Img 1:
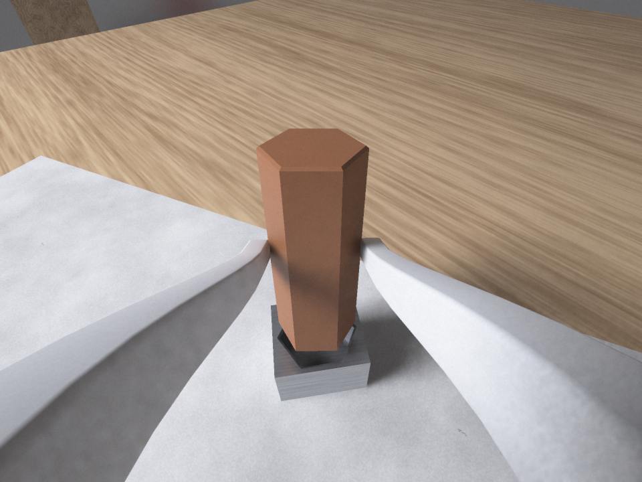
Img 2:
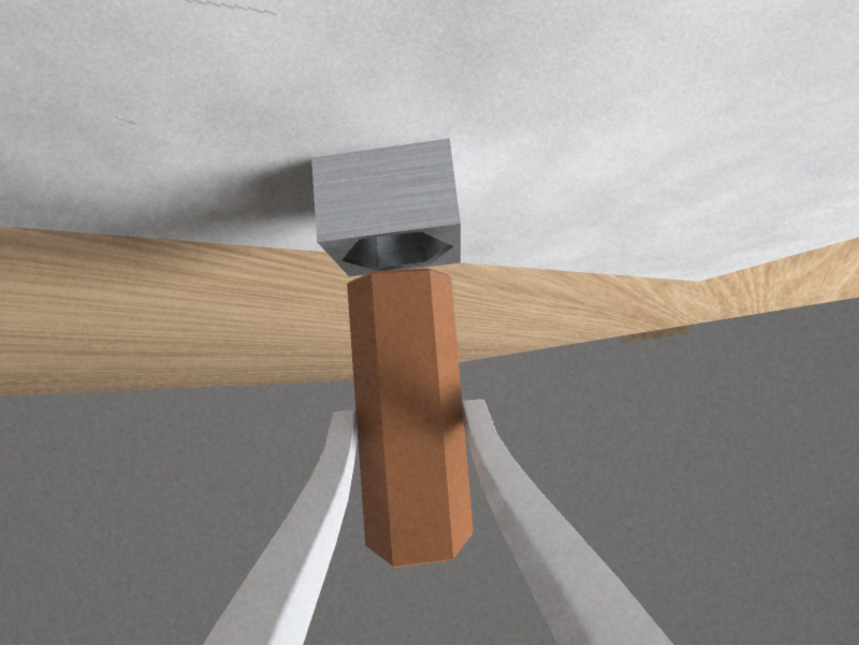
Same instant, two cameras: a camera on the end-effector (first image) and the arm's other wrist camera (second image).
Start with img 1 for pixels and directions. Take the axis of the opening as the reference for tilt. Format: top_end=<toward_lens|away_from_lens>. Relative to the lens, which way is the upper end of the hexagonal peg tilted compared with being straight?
top_end=away_from_lens
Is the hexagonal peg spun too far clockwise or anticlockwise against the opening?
clockwise
